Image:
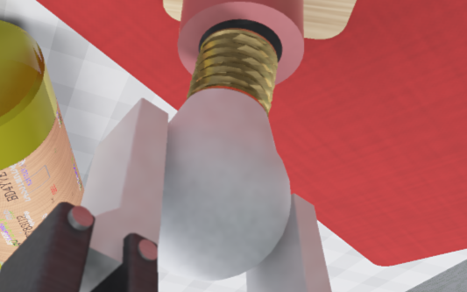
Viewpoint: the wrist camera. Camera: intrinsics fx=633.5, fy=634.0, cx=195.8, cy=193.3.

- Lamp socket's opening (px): (240, 50)
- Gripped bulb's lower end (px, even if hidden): (238, 56)
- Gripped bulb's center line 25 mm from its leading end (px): (225, 115)
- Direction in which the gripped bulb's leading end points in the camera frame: [0.19, -0.83, 0.53]
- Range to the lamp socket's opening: 21.1 cm
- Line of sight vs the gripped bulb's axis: 46°
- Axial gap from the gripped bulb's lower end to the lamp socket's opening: 2.8 mm
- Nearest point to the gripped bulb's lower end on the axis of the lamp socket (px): (239, 56)
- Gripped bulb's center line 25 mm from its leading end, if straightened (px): (235, 118)
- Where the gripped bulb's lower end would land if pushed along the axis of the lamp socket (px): (239, 50)
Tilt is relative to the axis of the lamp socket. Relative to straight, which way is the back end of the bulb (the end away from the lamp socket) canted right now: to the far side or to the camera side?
Camera side
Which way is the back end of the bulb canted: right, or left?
It's canted left.
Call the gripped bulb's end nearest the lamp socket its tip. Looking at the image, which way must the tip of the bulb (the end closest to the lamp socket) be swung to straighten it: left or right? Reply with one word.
left
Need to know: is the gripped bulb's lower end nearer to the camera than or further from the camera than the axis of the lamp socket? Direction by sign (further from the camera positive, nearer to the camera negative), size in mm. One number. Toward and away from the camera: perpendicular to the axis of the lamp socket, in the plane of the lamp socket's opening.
-0.2
